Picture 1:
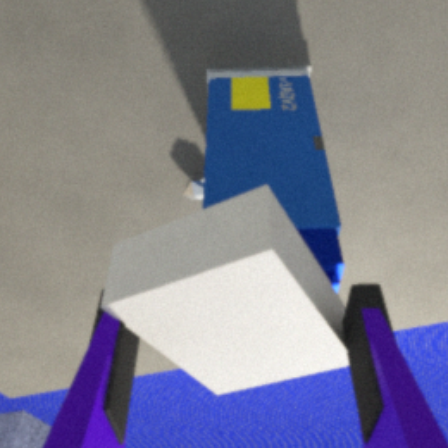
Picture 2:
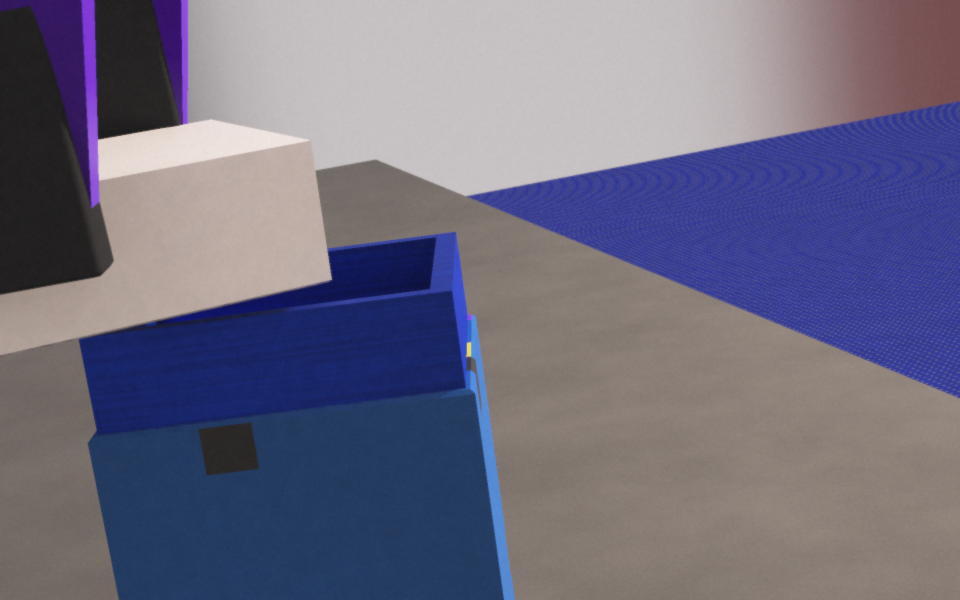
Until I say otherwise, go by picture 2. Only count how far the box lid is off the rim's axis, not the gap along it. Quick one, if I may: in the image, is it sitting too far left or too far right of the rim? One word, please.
left
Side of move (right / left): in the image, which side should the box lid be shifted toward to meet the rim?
Right
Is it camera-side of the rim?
Yes.
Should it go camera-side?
No.
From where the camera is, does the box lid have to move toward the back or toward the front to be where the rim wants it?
back
